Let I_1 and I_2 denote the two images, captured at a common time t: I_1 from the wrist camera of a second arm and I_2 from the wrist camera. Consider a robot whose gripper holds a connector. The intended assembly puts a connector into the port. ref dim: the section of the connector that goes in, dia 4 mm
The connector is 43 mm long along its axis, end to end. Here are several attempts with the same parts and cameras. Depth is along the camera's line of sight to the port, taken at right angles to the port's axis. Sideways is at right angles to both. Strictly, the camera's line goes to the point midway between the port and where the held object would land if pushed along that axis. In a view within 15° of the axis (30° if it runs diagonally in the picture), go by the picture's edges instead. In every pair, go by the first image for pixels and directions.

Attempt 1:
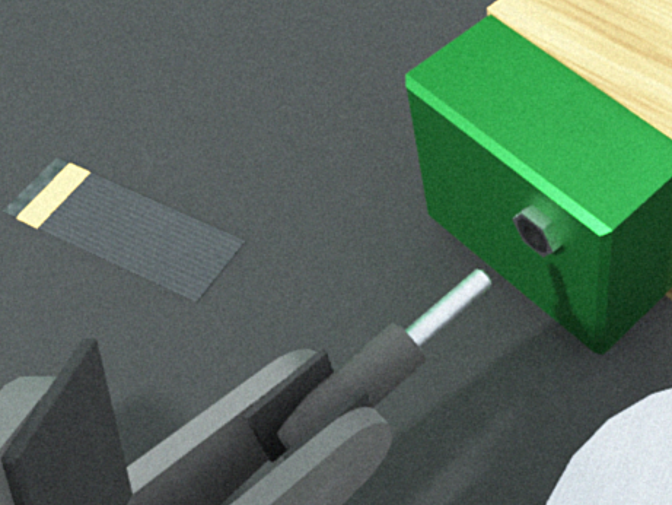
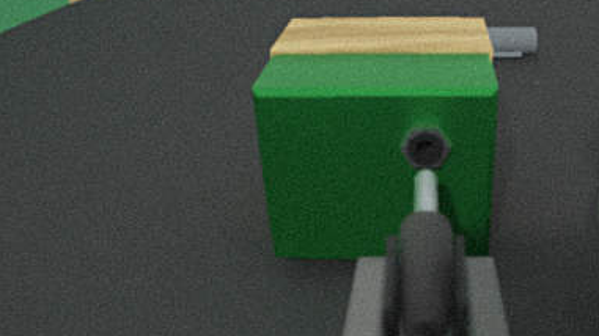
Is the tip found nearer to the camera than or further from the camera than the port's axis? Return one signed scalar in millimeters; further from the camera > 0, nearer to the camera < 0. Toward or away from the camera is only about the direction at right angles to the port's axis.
0.1
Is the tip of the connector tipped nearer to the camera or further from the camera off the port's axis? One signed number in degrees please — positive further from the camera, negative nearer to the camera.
0.0
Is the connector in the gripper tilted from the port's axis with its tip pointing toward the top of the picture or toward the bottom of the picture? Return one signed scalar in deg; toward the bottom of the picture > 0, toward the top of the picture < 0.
0.1
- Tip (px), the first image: (485, 276)
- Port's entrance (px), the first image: (532, 235)
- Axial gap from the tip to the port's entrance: 11.8 mm

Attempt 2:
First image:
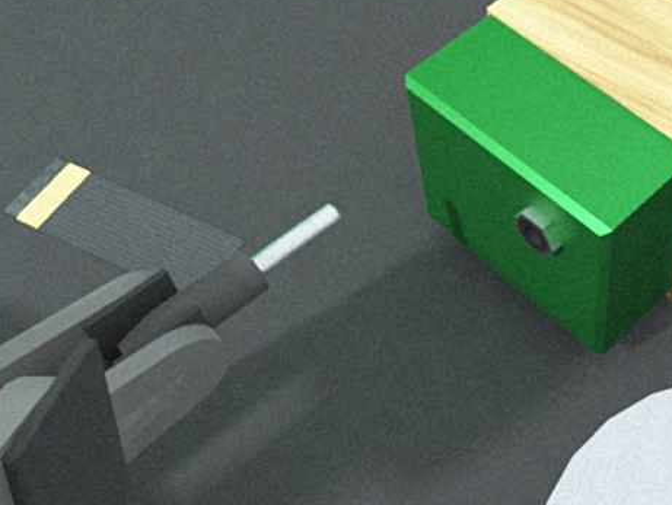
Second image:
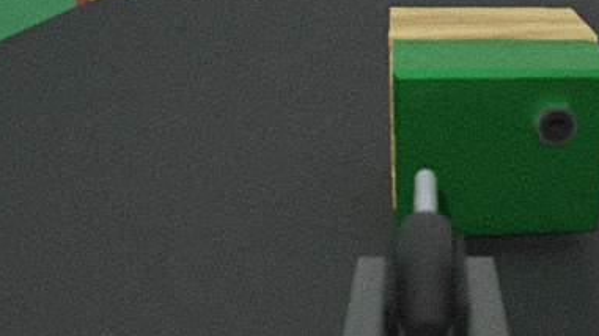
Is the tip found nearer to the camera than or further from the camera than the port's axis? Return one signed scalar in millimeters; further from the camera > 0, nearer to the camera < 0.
15.7
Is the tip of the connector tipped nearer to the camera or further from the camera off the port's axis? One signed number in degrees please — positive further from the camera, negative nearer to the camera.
-1.1
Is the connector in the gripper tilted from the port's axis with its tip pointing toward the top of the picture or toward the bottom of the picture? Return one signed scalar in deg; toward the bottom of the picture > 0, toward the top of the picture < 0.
1.9
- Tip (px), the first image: (336, 211)
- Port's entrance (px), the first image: (532, 235)
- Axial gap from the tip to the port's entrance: 20.6 mm
